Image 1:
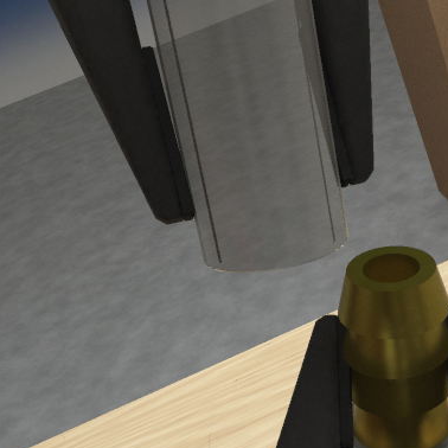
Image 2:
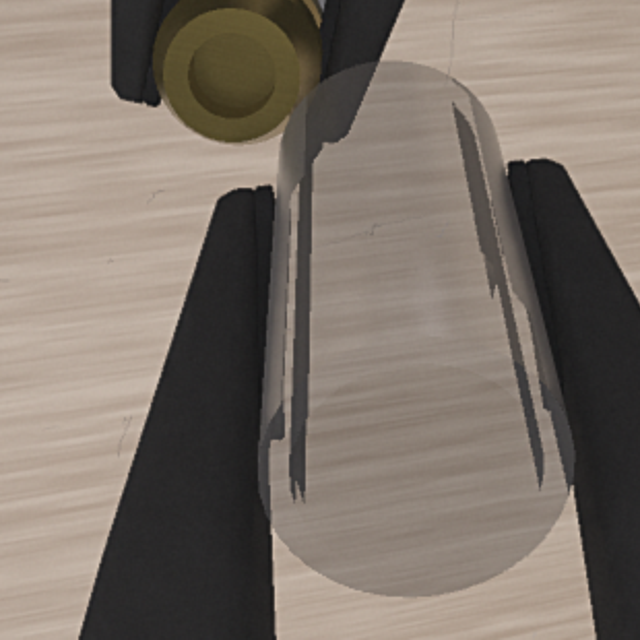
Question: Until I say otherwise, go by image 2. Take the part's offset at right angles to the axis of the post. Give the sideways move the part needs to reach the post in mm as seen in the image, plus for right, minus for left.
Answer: -14 mm

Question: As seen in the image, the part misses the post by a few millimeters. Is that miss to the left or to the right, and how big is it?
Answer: To the right, 14 mm

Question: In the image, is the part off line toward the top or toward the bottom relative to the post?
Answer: Toward the bottom

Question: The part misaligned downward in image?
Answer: Yes

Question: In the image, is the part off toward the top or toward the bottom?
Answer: Bottom

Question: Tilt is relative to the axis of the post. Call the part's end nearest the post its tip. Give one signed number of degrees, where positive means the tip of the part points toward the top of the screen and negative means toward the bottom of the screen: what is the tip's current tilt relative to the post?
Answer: 11

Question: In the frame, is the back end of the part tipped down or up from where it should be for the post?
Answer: down

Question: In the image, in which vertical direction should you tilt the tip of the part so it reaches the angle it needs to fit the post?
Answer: Down
